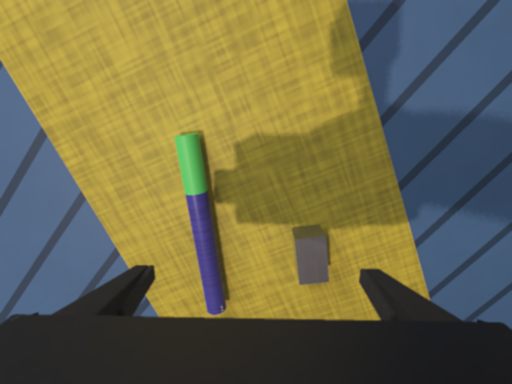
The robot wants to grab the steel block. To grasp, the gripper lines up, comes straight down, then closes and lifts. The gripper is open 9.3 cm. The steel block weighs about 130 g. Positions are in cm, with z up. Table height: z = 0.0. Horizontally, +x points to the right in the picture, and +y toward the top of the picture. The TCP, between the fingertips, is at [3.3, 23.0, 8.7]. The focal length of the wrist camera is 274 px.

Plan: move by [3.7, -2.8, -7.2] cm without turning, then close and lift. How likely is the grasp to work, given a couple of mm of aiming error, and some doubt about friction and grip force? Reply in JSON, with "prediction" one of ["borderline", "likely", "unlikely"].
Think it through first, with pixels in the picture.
Open fingertips: [245, 250] and [371, 251]
Their height above the table: 1.4 cm
Way in: clear.
The fingers overlap it by 0.7 cm from their tips.
Width at the pads: 2.2 cm
Once gripped, the pads press on it about 10° from head-on.
Weight: about 130 g
Center of mass: [309, 254], 0.5 cm horizontally from the middle of where it's gripped
The pads can hold that.
Answer: {"prediction": "likely"}

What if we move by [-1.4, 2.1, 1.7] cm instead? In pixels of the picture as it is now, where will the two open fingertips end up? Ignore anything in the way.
[94, 248] and [342, 251]

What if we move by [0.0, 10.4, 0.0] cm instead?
[124, 10] and [391, 12]

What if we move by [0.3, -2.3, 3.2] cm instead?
[138, 374] and [391, 378]

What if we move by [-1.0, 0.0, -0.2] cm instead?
[136, 269] and [336, 272]
